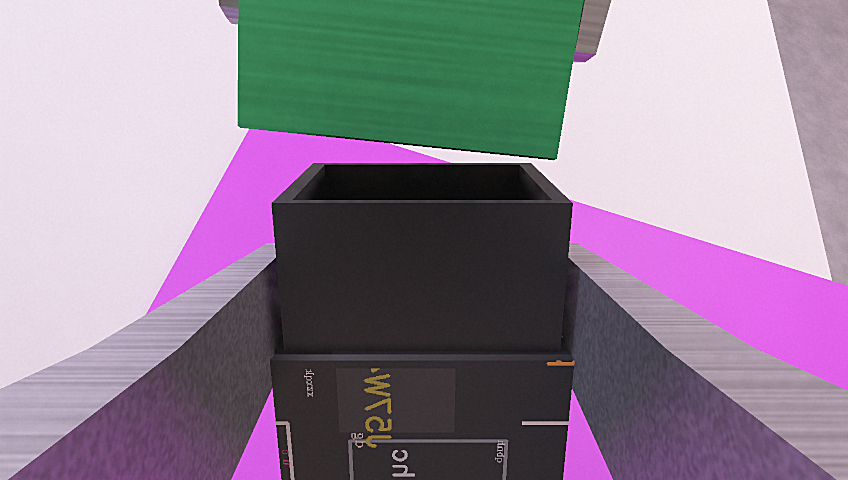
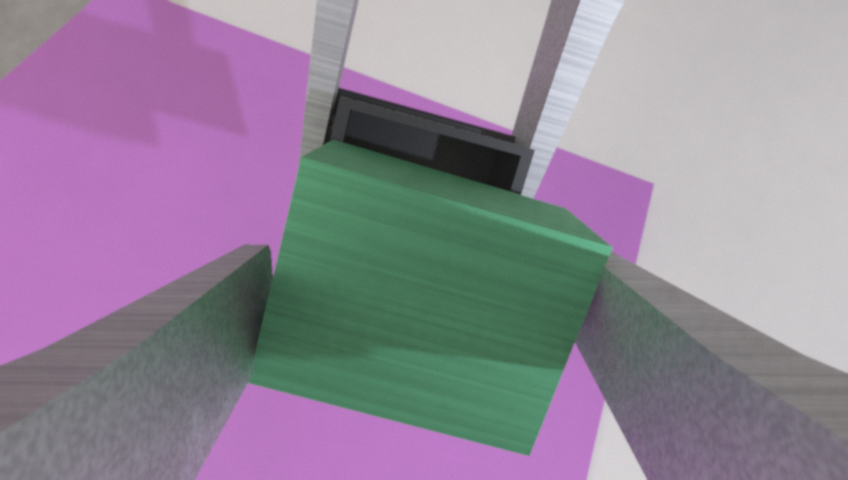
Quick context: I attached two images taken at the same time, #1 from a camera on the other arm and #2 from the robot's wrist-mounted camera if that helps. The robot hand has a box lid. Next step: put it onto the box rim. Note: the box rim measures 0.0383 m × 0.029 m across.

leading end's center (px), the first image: (403, 133)
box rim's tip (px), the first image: (422, 179)
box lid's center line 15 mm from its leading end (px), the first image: (412, 38)
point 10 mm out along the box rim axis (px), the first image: (422, 112)
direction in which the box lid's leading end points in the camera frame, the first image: [-0.10, 0.96, 0.28]
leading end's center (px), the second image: (424, 262)
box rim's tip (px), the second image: (420, 198)
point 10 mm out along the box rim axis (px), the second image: (426, 207)
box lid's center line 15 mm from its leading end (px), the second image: (424, 288)
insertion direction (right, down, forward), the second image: [-0.10, -0.25, 0.96]
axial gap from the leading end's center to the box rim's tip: 5.5 mm
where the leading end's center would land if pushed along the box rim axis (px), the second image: (421, 254)
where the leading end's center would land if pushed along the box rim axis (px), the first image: (404, 166)
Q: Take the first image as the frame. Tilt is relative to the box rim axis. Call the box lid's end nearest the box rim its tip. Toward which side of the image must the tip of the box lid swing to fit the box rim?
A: Right
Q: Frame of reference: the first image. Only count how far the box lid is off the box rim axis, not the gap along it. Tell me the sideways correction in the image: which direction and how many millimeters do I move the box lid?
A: Right, 2.9 mm
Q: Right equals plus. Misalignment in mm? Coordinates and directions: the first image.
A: -2.9 mm
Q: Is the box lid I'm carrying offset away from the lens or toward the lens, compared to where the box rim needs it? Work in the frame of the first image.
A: It's offset away from the lens.
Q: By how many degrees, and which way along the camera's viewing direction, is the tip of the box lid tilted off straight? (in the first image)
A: 2° toward the camera
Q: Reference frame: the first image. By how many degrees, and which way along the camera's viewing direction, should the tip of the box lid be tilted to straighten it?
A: 2° away from the camera
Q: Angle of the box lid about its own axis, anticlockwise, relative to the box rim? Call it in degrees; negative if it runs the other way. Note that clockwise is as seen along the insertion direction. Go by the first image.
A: -1
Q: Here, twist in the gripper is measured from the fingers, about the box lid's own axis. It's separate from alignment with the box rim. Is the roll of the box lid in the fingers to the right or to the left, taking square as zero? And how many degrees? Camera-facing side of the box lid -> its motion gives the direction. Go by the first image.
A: left, 16°
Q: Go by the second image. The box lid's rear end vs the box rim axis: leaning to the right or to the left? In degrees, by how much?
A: left, 6°
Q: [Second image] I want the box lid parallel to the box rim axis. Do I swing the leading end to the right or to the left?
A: left
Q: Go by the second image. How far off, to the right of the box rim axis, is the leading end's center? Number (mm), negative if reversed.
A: 0.1
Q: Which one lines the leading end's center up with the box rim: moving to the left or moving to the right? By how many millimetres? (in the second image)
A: left, 0.1 mm
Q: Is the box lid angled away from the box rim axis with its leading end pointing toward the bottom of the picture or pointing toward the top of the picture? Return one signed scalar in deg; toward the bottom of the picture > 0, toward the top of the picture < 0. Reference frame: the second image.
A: -1
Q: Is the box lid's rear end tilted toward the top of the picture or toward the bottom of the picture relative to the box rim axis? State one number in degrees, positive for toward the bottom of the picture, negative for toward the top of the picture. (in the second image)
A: 1
